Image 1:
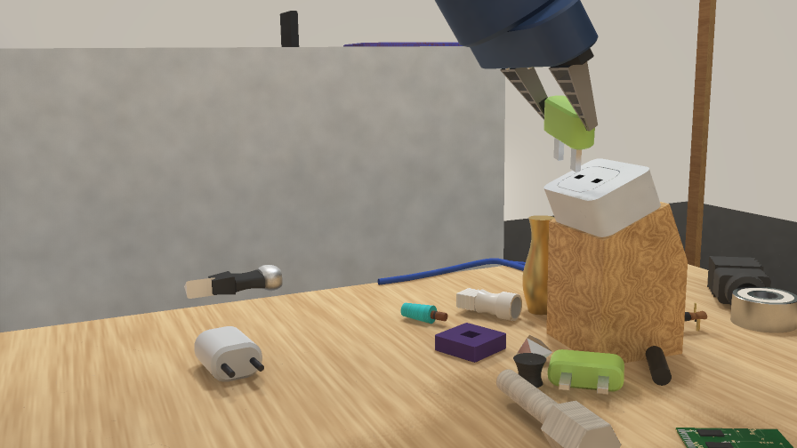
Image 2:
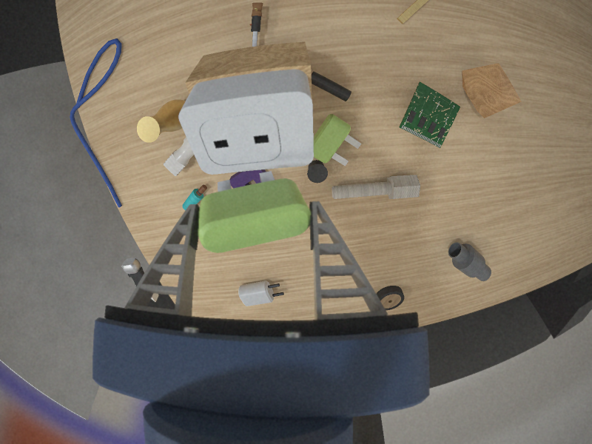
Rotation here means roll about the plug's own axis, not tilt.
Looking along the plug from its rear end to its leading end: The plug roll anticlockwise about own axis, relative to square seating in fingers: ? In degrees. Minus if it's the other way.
2

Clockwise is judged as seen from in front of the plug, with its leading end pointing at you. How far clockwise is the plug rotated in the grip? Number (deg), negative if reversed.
2
